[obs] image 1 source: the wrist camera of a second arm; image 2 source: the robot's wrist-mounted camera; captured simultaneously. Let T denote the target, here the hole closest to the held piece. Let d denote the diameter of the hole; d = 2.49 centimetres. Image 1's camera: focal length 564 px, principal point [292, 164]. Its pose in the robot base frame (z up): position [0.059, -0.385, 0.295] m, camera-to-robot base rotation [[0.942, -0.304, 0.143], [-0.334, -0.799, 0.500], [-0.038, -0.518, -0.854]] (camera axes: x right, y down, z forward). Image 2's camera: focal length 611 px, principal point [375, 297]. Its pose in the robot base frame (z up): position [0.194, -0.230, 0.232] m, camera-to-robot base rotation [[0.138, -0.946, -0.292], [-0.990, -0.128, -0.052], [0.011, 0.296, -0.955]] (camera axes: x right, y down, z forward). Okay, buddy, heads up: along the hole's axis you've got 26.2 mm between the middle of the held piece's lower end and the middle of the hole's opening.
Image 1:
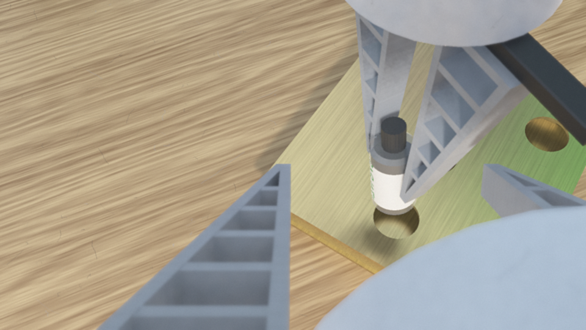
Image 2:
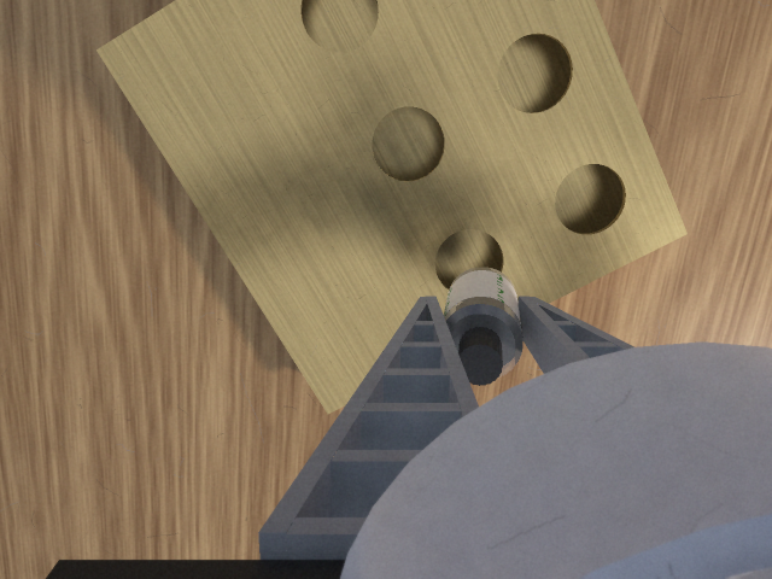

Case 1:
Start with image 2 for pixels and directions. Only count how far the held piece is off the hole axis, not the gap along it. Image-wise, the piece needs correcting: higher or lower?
Higher

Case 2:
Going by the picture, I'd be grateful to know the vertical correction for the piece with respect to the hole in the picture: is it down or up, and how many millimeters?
Up, 5.1 mm

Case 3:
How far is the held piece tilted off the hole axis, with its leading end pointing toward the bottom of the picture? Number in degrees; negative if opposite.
-1

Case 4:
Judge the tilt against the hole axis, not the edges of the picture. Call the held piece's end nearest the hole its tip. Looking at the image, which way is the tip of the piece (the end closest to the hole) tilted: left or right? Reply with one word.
right

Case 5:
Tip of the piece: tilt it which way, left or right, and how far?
11° to the left
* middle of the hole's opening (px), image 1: [396, 217]
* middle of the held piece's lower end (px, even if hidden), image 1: [394, 199]
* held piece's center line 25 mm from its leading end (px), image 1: [393, 167]
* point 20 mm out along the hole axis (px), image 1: [400, 200]
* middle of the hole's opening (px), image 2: [469, 263]
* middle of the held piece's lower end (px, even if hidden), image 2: [482, 298]
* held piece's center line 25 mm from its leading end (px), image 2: [481, 325]
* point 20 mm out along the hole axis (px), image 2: [478, 277]
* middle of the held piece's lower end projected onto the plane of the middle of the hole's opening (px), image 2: [469, 276]
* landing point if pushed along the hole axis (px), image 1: [388, 221]

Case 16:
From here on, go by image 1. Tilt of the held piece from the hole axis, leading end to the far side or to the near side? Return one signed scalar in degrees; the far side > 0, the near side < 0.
-7
